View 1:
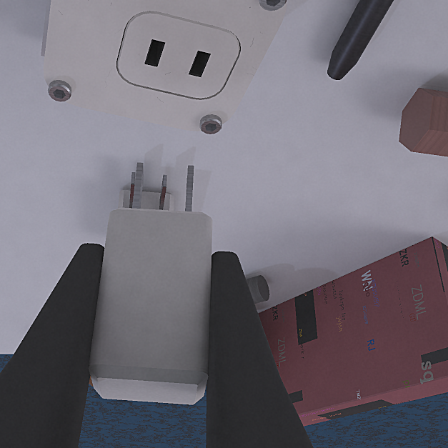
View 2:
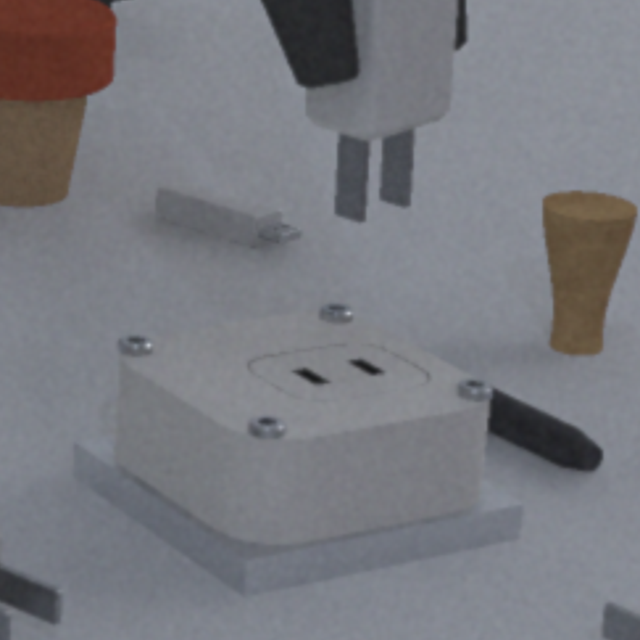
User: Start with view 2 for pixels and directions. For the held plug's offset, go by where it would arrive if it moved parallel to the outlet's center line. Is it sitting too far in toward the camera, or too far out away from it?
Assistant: Too far in toward the camera
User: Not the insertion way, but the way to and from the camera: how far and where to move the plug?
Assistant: 5.6 mm farther from the camera
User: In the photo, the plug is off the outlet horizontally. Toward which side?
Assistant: The right side
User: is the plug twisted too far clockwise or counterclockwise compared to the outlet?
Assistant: counterclockwise
